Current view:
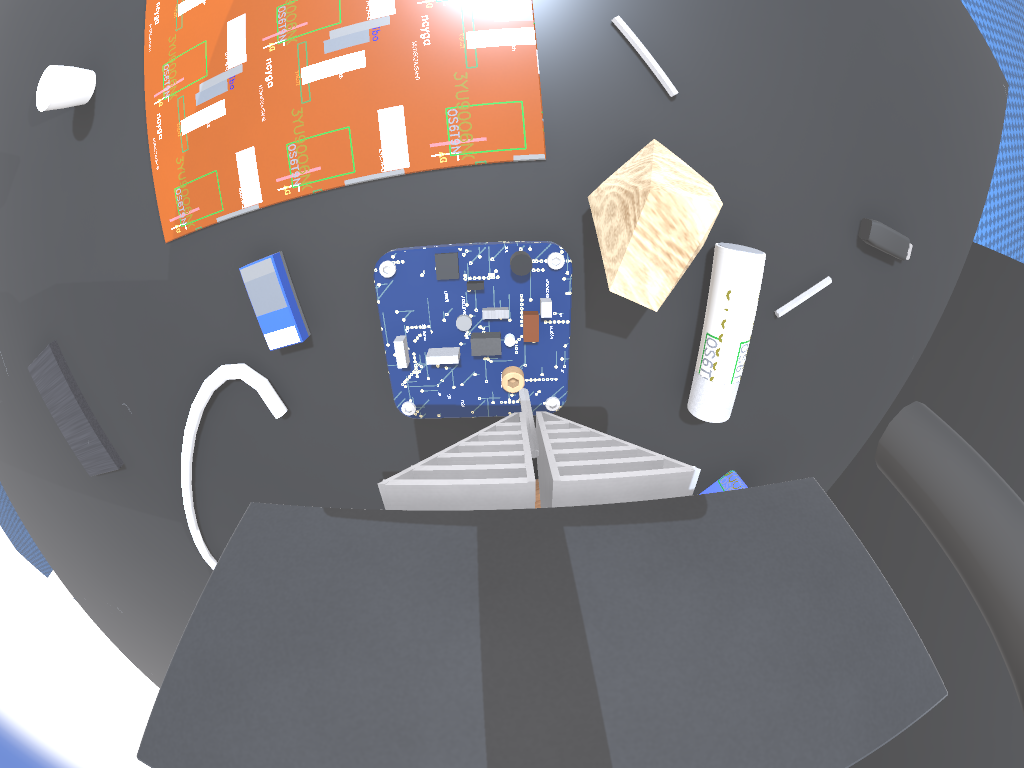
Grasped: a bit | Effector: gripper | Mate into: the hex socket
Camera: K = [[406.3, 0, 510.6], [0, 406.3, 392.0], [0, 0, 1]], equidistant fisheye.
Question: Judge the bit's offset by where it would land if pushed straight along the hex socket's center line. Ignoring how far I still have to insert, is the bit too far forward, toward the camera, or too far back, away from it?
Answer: It's too far back.
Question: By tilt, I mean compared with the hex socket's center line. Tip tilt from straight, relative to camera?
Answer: 2° toward the camera.
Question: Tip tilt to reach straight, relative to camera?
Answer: 2° away from the camera.
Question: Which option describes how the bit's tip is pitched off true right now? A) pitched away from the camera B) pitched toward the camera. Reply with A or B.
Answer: B
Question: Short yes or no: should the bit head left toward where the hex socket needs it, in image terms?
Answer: Yes
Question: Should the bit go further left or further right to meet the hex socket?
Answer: left
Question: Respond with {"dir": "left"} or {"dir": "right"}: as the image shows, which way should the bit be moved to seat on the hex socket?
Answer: {"dir": "left"}
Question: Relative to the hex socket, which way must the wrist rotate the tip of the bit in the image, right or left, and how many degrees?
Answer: Right, 2 degrees
